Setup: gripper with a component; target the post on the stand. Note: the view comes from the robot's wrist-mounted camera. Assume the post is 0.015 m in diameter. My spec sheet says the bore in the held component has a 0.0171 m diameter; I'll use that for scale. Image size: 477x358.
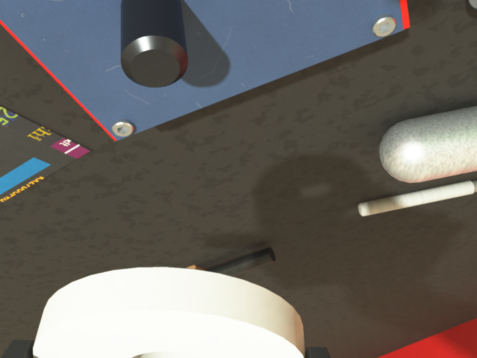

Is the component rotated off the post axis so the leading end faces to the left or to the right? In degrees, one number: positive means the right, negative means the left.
9.1

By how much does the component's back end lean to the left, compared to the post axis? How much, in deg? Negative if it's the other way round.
9.1

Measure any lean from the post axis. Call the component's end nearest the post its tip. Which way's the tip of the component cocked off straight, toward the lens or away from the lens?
Away

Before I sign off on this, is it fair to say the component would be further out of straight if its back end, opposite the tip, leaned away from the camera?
No

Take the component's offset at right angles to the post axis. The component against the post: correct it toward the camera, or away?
toward the camera

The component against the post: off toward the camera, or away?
away
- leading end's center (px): (175, 330)
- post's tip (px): (155, 68)
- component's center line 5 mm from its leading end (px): (173, 356)
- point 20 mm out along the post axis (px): (159, 136)
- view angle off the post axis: 41.0 deg
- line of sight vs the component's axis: 67.0 deg
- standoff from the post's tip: 53 mm
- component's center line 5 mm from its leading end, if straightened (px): (177, 356)
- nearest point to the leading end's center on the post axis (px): (169, 287)
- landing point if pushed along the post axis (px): (162, 129)
